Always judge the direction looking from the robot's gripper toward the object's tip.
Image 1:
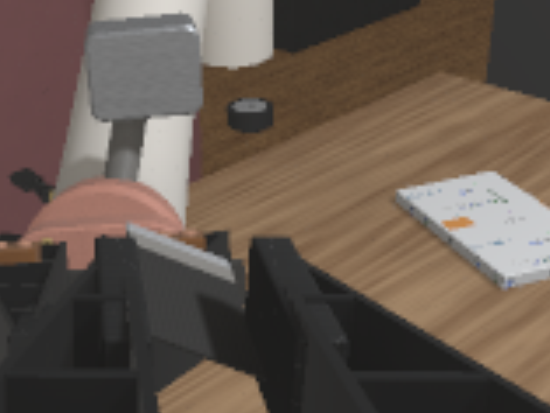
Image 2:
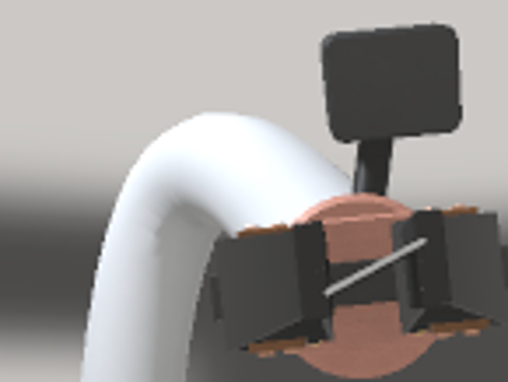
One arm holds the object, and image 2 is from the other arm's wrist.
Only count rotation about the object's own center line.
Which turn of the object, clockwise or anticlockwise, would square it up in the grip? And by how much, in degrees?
22° anticlockwise

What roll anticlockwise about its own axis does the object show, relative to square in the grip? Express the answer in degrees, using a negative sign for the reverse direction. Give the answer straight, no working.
-22

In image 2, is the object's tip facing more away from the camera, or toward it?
toward
